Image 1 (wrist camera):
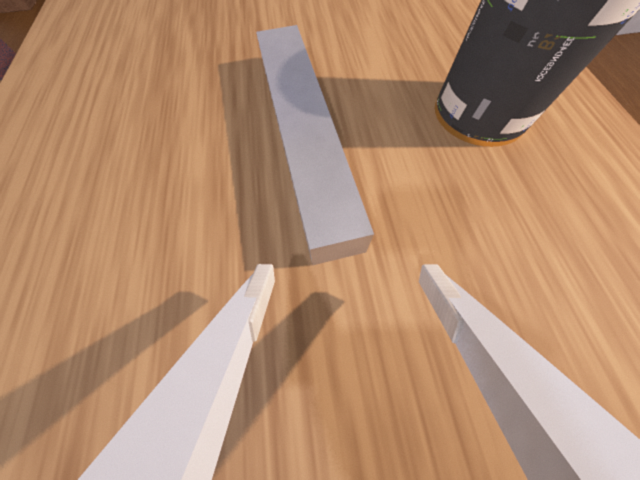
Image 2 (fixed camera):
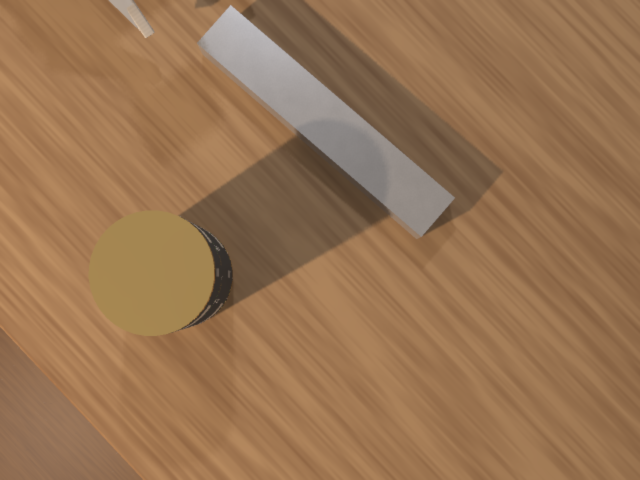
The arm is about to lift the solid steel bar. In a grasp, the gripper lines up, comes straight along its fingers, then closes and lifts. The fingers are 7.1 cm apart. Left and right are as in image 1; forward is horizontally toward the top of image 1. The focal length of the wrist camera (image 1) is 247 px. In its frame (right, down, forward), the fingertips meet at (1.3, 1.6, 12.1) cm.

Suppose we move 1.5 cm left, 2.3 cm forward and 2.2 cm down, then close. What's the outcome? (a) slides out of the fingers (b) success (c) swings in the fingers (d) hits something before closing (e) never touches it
c

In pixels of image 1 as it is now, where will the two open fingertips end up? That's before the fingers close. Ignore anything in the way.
(260, 246) and (376, 246)

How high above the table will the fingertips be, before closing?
1.0 cm

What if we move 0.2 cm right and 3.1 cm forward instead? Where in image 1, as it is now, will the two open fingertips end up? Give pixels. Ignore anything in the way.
(282, 216) and (414, 216)

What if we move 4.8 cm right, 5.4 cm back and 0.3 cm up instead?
(384, 404) and (570, 406)
